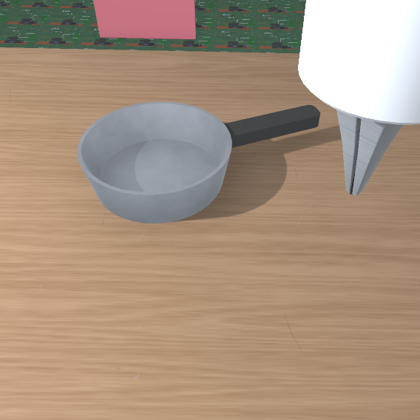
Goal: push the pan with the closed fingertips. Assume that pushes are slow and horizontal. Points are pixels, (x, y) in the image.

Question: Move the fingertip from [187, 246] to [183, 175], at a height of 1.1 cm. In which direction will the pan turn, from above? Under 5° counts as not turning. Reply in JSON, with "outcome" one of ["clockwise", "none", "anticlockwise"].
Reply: {"outcome": "anticlockwise"}

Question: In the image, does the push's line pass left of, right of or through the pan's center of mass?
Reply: Right of it

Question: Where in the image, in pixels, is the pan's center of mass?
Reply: [165, 164]

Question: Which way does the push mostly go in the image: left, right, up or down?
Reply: up
